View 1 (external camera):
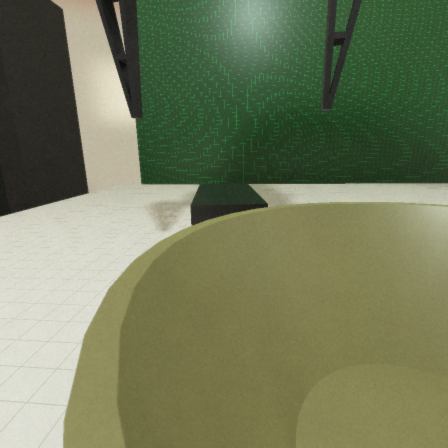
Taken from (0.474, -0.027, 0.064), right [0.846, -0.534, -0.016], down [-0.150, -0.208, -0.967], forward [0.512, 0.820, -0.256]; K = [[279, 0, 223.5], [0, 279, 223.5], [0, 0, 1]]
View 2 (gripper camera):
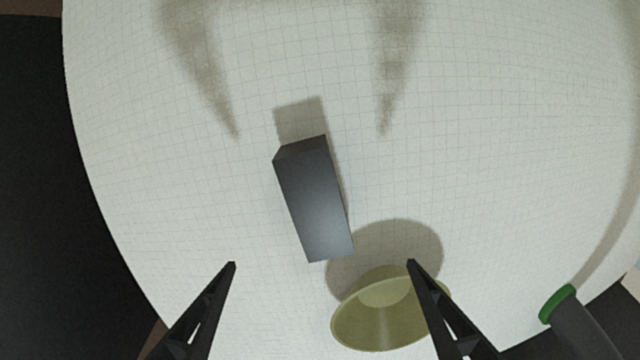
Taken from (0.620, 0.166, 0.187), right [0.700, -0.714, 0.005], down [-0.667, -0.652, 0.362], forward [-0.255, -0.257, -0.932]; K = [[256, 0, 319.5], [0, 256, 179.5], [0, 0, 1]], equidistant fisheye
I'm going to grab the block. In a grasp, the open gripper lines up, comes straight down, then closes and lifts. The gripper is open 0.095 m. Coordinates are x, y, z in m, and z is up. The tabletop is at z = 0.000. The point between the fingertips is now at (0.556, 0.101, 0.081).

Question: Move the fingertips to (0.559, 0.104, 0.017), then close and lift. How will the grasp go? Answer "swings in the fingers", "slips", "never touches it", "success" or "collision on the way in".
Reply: success

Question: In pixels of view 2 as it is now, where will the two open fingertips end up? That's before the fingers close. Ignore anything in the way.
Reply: (257, 206) and (383, 204)

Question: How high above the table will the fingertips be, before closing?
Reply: 0.017 m

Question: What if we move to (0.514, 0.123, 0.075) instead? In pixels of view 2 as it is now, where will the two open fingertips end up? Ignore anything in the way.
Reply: (179, 269) and (325, 276)

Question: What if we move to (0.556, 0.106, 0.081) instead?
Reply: (228, 259) and (401, 257)

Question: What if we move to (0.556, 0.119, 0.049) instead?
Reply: (228, 216) and (377, 215)

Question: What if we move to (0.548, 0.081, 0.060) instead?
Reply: (262, 267) and (405, 264)

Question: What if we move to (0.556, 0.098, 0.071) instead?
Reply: (244, 257) and (404, 254)

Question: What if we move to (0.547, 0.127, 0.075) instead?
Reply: (196, 238) and (364, 240)

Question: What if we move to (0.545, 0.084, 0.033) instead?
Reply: (263, 244) and (389, 242)

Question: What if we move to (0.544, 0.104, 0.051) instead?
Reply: (235, 242) and (378, 241)
